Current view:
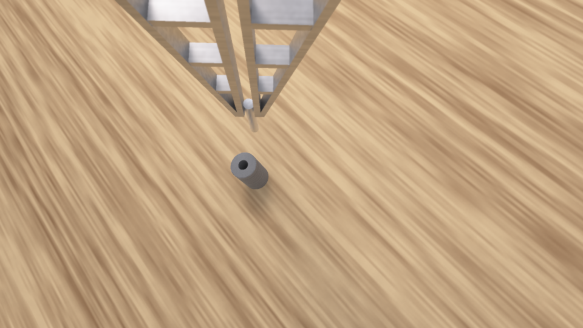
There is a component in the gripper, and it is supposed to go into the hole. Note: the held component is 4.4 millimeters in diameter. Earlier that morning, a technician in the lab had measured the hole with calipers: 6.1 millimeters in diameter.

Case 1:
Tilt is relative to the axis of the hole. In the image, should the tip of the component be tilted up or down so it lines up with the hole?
down
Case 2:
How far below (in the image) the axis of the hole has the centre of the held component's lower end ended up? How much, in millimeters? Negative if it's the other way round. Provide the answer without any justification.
-13.2
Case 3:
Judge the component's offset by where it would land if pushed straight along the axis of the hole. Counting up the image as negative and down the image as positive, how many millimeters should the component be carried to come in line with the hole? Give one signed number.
+13.2 mm
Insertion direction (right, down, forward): [0.23, 0.32, 0.92]
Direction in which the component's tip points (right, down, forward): [-0.05, 0.10, 0.99]
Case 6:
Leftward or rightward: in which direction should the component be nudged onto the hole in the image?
Leftward
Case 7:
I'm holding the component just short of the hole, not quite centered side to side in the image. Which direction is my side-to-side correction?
Leftward.
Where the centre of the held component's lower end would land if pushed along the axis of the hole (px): (265, 142)
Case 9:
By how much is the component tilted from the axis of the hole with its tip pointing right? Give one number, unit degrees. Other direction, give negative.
-16
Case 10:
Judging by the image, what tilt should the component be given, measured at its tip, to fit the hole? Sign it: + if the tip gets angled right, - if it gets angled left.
16°
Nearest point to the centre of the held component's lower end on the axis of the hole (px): (230, 153)
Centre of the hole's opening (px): (243, 164)
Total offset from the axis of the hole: 18.8 mm
